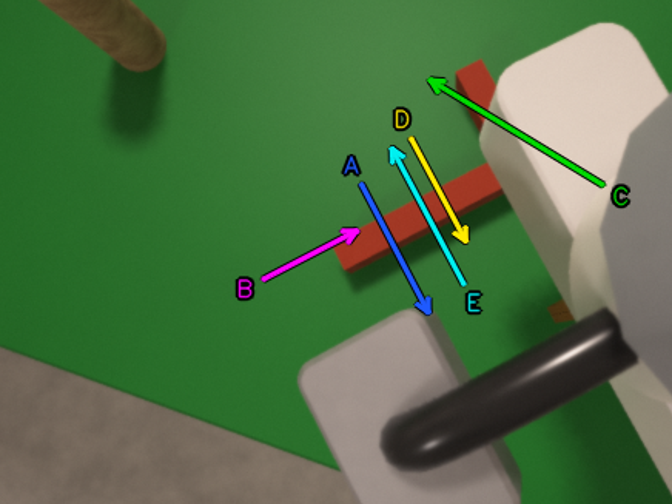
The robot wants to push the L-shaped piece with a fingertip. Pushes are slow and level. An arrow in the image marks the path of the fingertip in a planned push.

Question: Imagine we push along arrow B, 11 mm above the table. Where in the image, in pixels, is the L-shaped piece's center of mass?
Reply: (453, 179)

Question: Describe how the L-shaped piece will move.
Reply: It slides along with almost no turn.
